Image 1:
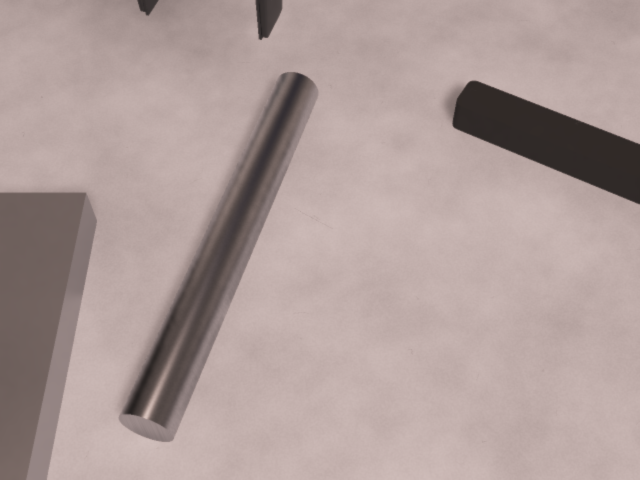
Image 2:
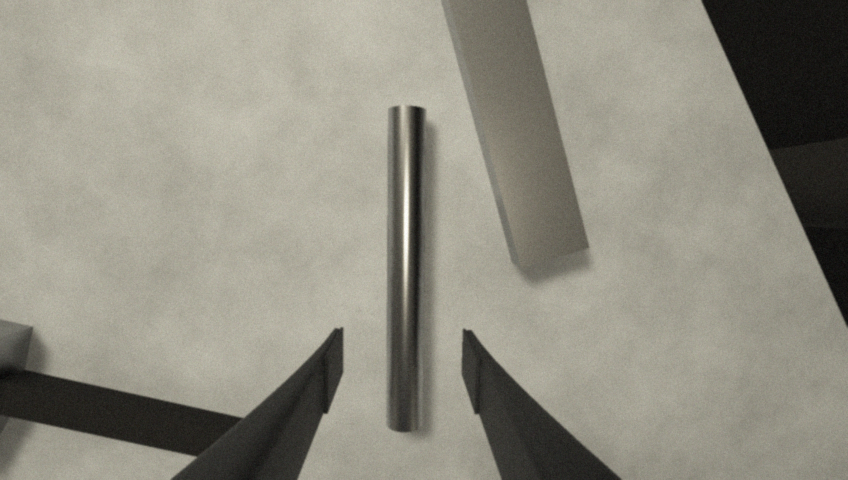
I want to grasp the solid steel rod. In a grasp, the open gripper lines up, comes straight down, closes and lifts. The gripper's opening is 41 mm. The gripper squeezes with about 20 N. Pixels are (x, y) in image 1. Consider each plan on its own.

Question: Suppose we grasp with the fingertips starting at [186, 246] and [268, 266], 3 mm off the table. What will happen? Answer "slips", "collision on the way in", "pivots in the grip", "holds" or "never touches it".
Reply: holds

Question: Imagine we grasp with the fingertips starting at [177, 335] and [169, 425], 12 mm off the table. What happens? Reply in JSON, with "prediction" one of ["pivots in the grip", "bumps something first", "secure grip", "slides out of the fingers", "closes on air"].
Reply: {"prediction": "bumps something first"}

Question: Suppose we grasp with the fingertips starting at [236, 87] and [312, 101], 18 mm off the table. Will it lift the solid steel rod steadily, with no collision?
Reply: No.

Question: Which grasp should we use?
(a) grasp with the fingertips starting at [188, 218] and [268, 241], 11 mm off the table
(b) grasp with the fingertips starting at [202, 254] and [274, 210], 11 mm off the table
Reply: (a)

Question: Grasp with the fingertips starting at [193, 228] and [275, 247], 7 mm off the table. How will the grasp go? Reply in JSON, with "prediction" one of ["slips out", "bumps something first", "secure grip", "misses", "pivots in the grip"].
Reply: {"prediction": "secure grip"}
